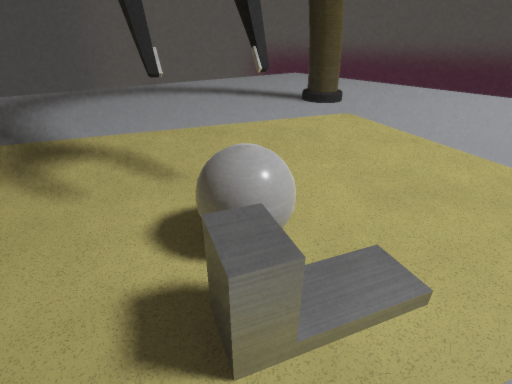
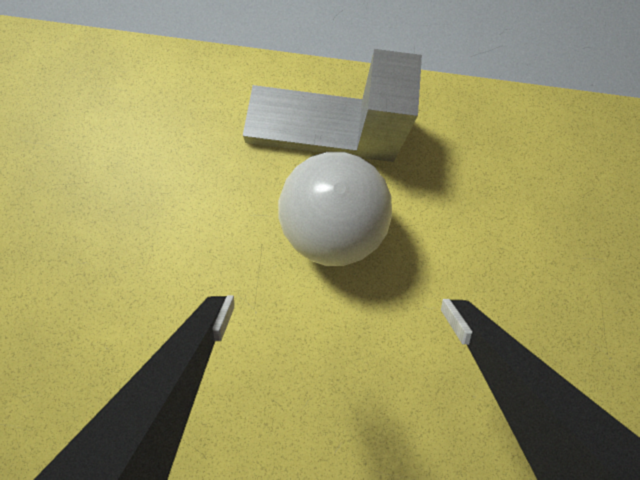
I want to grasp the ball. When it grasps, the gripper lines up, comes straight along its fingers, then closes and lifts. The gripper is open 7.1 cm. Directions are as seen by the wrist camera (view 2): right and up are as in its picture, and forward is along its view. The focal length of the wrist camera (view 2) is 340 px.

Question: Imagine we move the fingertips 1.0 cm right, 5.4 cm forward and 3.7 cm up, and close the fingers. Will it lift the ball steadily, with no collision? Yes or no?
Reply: No

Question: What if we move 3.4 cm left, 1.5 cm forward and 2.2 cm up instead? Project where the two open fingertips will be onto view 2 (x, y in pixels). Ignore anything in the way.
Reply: [155, 235] and [339, 239]

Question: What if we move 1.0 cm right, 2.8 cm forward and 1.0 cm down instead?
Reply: [275, 312] and [441, 315]

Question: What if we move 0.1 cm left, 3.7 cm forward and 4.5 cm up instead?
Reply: [253, 185] and [411, 189]

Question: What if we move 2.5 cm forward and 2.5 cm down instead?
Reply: [249, 351] and [420, 353]
